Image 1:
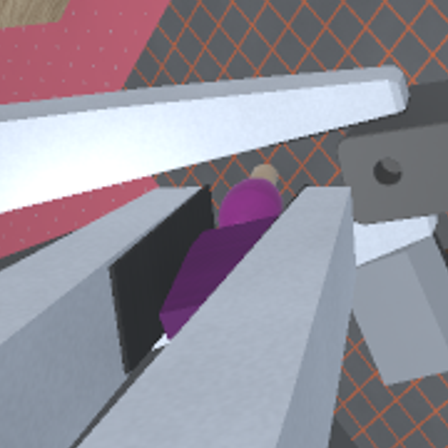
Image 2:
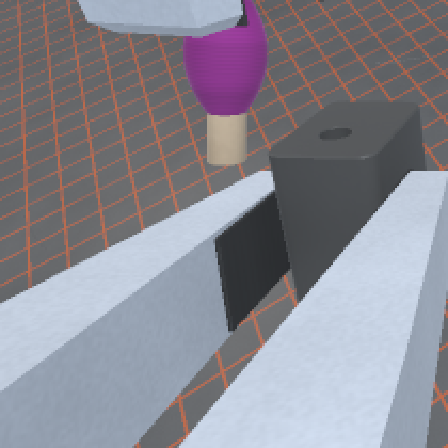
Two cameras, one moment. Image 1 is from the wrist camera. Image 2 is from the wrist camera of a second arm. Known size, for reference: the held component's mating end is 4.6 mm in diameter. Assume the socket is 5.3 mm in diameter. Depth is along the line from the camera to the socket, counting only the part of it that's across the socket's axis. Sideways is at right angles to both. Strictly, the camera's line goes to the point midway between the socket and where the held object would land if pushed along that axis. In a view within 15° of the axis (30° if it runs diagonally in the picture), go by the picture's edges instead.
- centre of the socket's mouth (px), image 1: [387, 172]
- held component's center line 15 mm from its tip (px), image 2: [226, 50]

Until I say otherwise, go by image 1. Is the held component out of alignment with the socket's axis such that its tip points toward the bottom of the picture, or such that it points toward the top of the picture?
up

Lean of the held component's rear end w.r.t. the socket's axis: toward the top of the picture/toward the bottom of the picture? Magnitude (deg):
down, 3 degrees
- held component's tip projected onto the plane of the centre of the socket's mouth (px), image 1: [274, 165]
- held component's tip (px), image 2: [226, 160]
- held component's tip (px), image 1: [265, 175]
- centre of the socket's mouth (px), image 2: [335, 133]
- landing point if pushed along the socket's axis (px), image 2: [234, 193]
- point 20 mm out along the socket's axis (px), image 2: [317, 16]

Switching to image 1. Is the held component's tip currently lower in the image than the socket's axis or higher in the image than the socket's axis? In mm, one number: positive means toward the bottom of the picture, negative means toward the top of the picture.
-1.2
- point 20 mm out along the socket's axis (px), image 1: [363, 215]

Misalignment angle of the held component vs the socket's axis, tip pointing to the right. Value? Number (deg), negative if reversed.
-11

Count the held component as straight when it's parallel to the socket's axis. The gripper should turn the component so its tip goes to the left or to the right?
So the tip goes to the right.
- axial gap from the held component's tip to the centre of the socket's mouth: 5.0 mm
